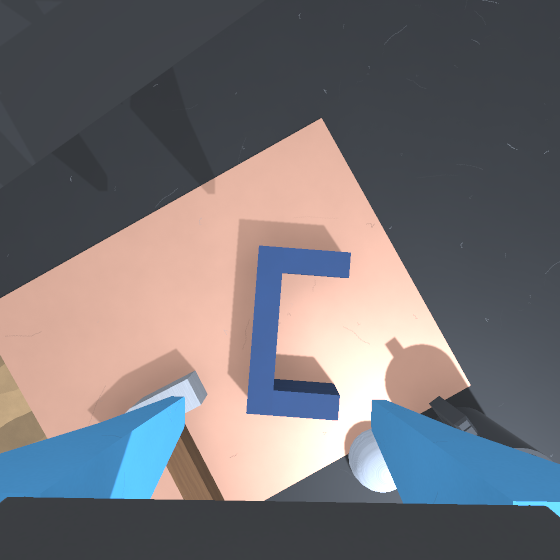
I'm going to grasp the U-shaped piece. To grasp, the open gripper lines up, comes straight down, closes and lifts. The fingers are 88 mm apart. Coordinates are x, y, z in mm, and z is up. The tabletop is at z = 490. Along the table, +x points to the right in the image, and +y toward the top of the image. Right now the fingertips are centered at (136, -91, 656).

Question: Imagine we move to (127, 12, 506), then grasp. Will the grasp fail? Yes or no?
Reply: Yes

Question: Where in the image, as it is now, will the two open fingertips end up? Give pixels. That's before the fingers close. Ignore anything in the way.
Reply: (223, 236) and (316, 237)

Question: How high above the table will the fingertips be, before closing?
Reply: 16 mm
